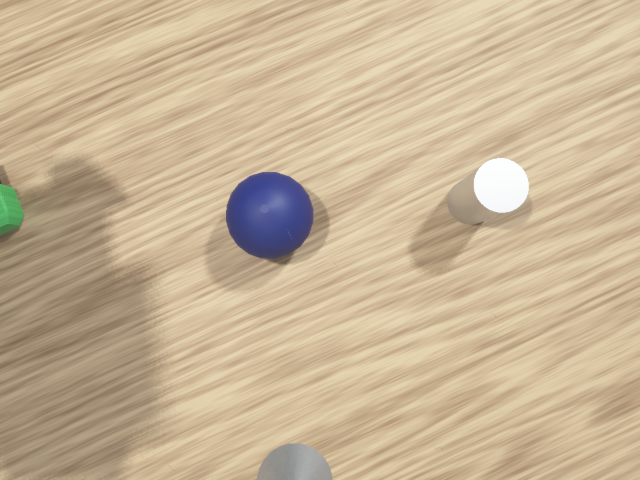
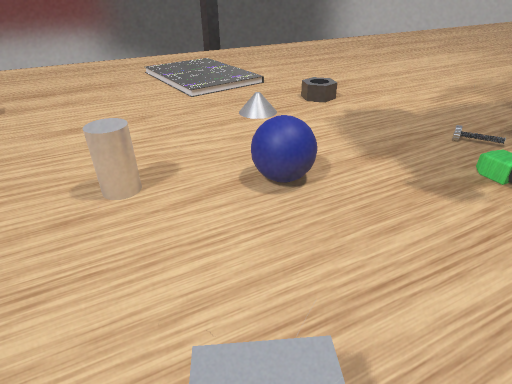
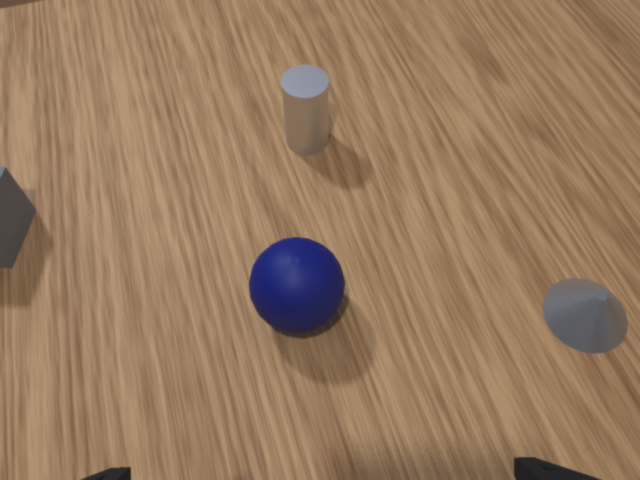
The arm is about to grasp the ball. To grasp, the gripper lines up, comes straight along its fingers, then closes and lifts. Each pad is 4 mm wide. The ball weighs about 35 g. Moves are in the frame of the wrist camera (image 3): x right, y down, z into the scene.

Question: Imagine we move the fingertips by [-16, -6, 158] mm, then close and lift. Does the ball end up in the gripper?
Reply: No.

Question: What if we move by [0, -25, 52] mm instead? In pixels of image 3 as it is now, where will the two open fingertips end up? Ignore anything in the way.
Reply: [183, 331] and [460, 324]

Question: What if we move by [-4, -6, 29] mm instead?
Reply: [150, 413] and [465, 406]
